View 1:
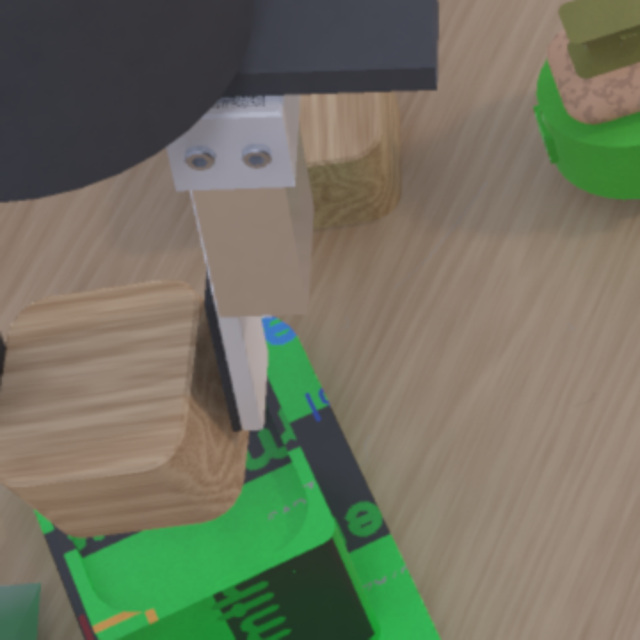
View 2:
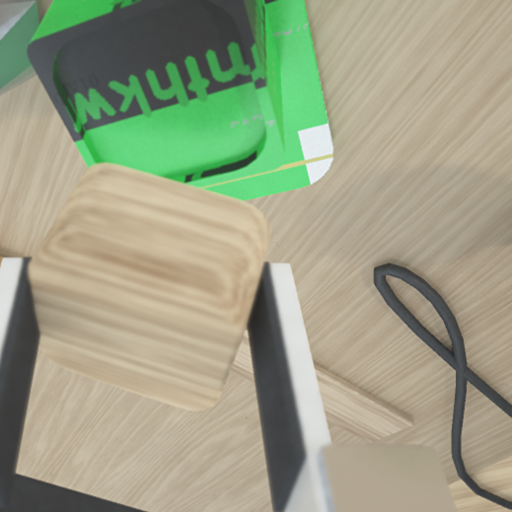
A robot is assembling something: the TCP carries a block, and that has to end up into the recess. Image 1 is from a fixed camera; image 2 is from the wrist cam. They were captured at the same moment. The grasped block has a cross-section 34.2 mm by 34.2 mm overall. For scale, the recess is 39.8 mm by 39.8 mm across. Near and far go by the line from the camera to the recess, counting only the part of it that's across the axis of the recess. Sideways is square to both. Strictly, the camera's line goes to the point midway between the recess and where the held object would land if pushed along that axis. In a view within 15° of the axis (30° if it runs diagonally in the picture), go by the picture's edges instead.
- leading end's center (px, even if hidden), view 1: (156, 436)
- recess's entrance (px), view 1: (179, 492)
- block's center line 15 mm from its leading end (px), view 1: (114, 399)
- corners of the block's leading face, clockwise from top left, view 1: (79, 360), (256, 336), (238, 516), (54, 539)
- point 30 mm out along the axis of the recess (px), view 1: (134, 404)
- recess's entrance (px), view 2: (161, 109)
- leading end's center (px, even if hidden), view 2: (168, 246)
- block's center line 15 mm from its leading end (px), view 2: (142, 309)
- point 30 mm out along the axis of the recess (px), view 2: (143, 197)
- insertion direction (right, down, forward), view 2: [0.13, -0.73, 0.67]
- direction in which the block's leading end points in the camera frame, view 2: [0.32, -0.75, 0.57]
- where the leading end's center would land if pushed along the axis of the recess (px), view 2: (182, 145)
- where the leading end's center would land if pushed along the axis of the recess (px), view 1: (205, 532)
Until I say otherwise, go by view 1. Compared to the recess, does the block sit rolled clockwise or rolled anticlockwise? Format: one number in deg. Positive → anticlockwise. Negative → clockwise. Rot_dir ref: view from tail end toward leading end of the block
-27
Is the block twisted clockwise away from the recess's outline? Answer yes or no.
Yes
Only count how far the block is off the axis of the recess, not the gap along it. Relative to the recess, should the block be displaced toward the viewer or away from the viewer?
Away from the viewer
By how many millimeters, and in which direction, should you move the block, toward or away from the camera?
10 mm away from the camera
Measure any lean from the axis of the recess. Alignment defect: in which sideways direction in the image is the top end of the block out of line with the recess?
Left
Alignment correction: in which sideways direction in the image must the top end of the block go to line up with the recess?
Right
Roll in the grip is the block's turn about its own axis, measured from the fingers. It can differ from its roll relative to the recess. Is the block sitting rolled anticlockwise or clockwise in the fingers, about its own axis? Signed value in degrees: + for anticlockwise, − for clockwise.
-3
